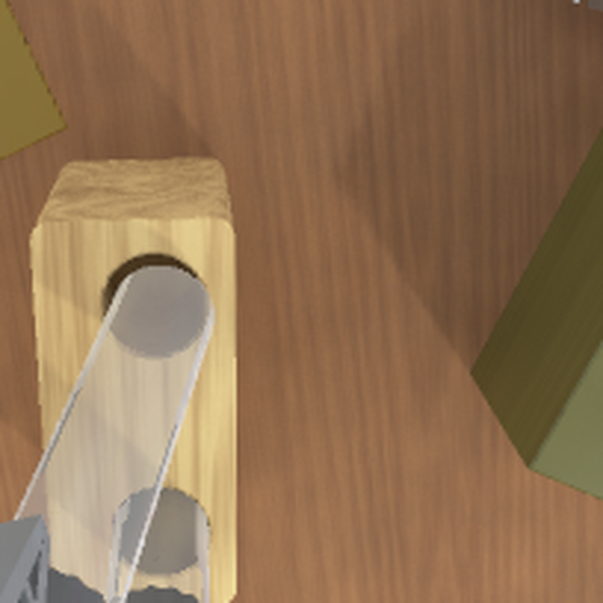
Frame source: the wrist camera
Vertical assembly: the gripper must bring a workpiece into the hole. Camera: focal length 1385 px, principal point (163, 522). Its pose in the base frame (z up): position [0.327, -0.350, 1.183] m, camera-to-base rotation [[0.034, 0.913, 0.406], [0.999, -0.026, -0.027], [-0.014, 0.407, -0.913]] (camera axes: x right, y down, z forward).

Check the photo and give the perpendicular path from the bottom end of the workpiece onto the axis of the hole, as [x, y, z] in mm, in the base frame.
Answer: [0.0, -2.3, 0.0]

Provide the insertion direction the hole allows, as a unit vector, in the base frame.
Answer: [0.00, 0.00, -1.00]

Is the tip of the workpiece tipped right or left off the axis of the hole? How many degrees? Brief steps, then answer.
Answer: Tip at (165, 309)
50 mm back along its center line: (112, 447)
If it were straight, that would be at (161, 389)
The difference has a component of 45.9 px left
At about 5.91 px/mm, that's 45.9 / 5.91 = 7.8 mm
Its back end leans asin(7.8 / 50) = 9° that way, so its tip points right
Final answer: 9 degrees right

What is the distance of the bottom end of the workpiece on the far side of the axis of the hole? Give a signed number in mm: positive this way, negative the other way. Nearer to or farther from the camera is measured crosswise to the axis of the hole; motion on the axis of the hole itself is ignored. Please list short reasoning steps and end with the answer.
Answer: Tip at (165, 309), hole at (154, 306)
Gap along the axis ≈ 2.7 mm
Pushed straight in, it lands at (165, 305)
Its miss has a component of 1.0 px closer to the camera
Scale that way ≈ 4.84 px/mm
Offset = 1.0 / 4.84 = 0.2 mm
Final answer: -0.2

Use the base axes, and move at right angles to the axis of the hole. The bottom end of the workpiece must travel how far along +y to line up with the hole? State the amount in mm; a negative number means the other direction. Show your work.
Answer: Move right ≈ -2.3 mm, along [0.10, 1.00, 0.00]
Move farther from the camera ≈ 0.2 mm, along [1.00, -0.10, 0.00]
y: -2.3 × 1.0 + 0.2 × -0.1 = -2.3 mm
Final answer: -2.3

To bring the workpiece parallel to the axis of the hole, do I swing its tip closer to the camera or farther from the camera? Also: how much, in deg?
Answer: 14 degrees farther

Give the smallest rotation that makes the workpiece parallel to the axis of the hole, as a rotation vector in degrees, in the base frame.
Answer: [-10, -13, 0]
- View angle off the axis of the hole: 15 degrees
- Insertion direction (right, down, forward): [0.01, -0.41, 0.91]
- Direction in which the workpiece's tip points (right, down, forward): [0.18, -0.59, 0.78]
